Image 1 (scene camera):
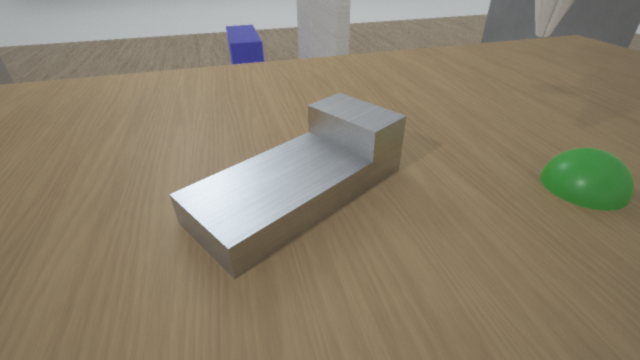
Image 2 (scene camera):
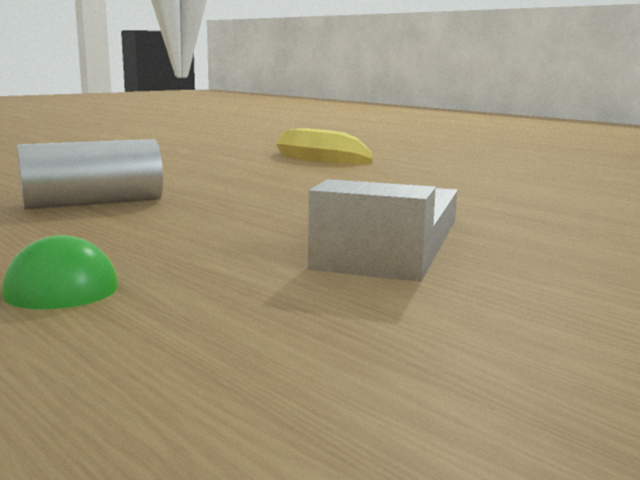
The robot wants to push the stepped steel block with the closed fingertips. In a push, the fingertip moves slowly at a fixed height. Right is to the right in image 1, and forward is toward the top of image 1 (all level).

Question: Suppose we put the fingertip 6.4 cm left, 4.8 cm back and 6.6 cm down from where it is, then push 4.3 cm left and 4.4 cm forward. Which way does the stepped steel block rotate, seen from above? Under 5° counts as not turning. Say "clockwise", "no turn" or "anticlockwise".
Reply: clockwise
